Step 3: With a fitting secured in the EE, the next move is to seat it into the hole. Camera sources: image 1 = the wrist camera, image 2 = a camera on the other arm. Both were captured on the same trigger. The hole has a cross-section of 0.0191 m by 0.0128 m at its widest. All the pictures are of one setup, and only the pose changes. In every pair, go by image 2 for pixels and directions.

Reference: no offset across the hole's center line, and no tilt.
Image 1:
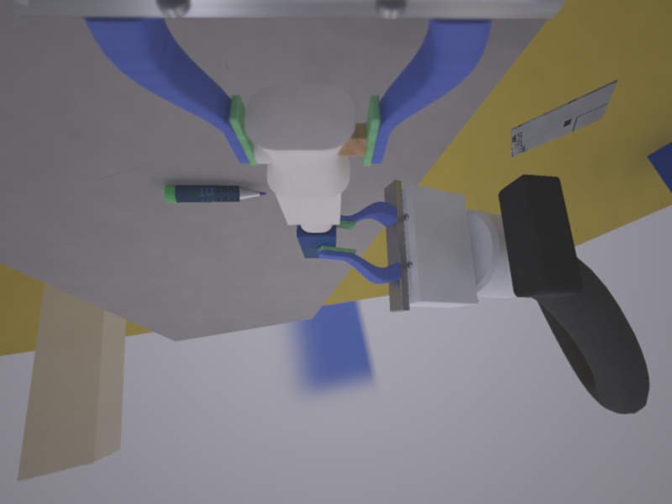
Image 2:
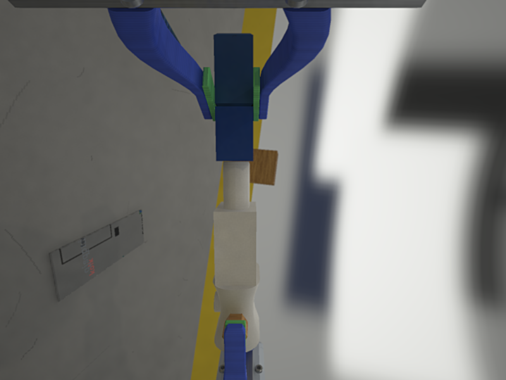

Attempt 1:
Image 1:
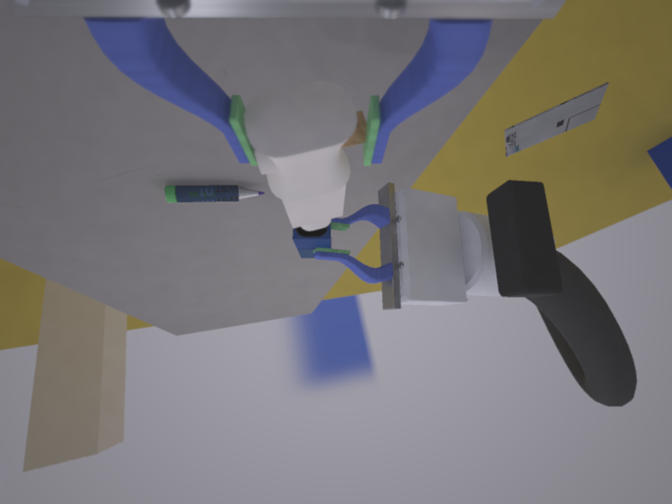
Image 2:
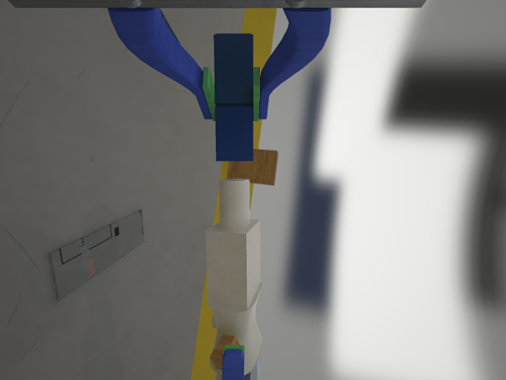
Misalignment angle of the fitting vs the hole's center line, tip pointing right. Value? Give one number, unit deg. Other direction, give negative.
0
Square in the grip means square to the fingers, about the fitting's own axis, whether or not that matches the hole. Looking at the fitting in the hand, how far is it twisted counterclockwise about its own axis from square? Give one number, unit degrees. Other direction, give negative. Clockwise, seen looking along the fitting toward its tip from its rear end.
15
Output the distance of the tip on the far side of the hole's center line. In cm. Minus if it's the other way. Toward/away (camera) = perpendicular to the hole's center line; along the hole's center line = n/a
-0.3
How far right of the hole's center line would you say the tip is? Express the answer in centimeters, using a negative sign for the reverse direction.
-0.1
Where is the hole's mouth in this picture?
(236, 161)
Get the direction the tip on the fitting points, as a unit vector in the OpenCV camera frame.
[-0.01, -0.99, -0.11]

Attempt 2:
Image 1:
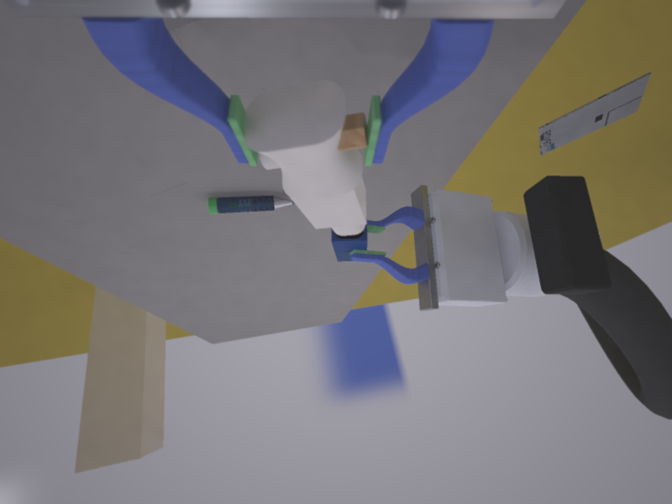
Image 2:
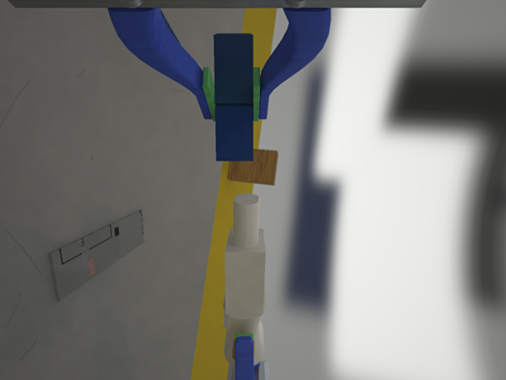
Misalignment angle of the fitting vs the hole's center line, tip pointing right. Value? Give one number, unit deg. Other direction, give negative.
1
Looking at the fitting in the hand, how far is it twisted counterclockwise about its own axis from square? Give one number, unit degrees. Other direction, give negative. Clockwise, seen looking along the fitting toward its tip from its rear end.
0
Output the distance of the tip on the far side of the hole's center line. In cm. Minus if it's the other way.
-0.1
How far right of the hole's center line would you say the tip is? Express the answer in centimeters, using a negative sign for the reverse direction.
0.5
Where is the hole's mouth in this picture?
(236, 161)
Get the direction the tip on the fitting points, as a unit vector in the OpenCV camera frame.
[0.02, -0.96, -0.27]
